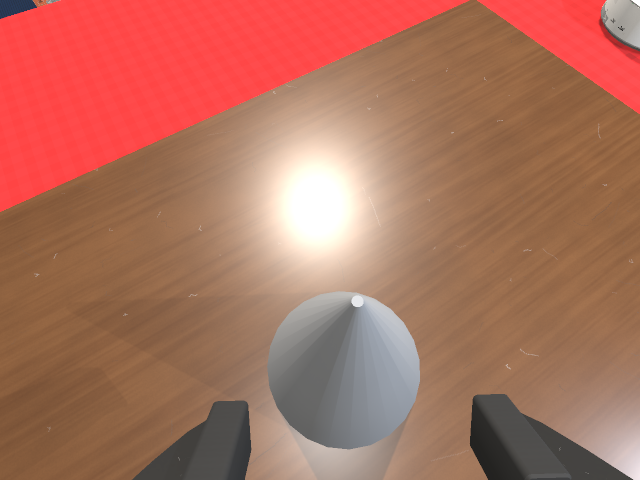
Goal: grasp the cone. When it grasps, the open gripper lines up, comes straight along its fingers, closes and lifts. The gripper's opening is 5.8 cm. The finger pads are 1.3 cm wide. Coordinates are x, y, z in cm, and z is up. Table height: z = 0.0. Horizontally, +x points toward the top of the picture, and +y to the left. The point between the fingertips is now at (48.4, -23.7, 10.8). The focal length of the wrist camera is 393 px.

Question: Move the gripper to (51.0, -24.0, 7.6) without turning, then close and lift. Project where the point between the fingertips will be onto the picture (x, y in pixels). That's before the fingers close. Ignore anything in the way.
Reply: (357, 351)

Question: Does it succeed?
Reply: No.
